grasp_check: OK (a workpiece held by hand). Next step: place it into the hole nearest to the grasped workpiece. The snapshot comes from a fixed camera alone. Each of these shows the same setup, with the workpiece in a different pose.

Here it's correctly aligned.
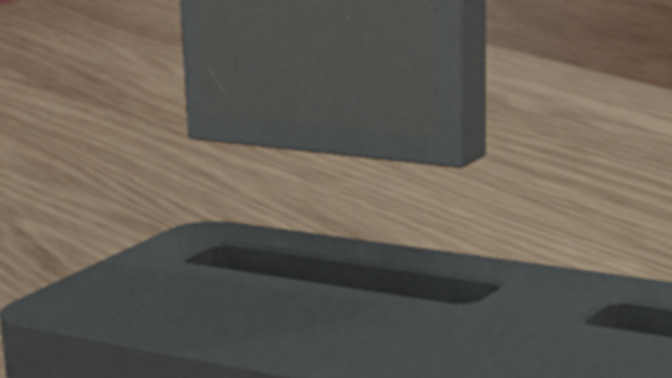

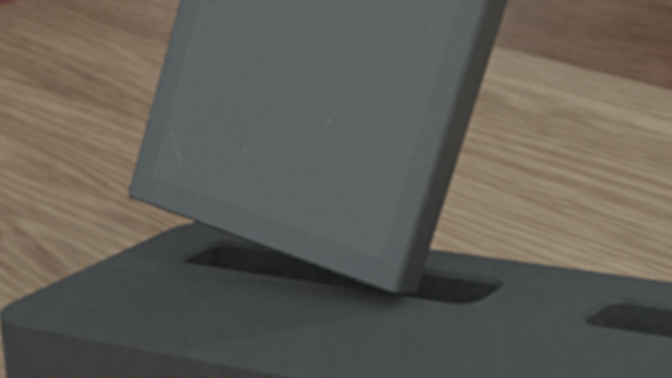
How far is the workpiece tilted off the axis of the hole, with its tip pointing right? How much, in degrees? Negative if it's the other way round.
-19

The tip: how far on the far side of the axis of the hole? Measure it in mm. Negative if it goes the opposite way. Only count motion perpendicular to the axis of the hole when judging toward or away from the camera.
-5.0

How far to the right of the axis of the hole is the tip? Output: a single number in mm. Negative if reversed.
-11.7

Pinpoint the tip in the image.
(267, 243)

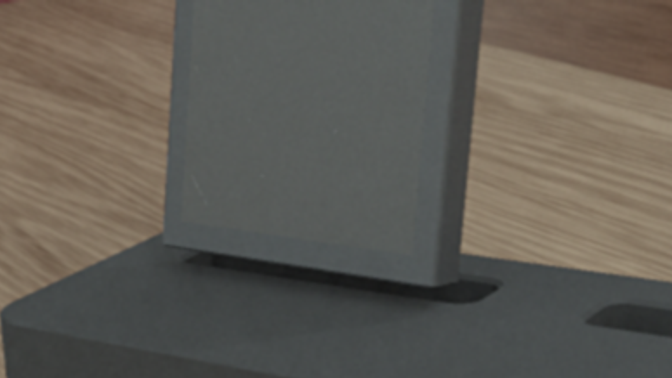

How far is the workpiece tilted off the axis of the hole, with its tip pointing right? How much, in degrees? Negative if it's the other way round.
-6

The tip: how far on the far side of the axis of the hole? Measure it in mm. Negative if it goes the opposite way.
-7.2

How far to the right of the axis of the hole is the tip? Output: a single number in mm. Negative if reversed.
-5.4

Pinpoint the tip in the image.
(304, 263)
